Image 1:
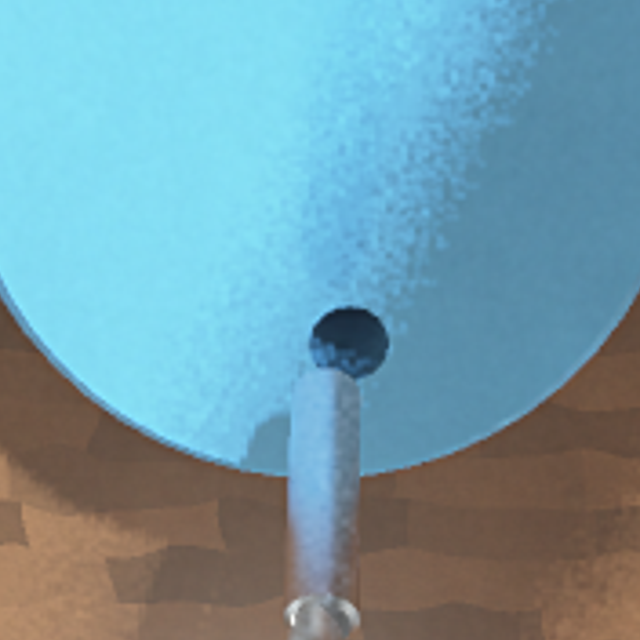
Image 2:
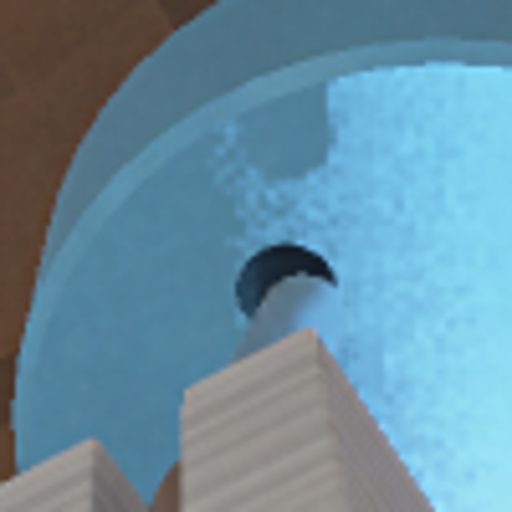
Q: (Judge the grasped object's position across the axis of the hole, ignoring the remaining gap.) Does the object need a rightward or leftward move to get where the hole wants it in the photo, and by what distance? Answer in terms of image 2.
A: Leftward, 2 mm
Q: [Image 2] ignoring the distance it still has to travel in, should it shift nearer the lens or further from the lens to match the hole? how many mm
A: further from the lens, 2 mm
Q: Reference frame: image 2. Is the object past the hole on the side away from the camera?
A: No
